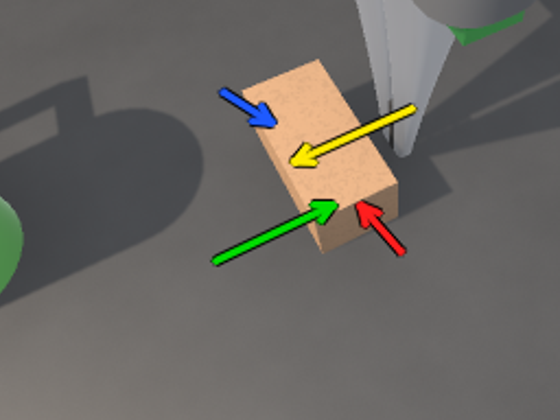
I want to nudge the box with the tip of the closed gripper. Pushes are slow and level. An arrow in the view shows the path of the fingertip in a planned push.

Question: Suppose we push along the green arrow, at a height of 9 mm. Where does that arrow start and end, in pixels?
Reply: From (215, 260) to (332, 205)

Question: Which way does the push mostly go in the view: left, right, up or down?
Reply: right

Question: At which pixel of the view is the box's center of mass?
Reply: (320, 154)

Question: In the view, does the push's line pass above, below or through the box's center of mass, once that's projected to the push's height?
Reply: Below it

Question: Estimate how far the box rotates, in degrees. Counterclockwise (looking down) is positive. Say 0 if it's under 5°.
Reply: 18
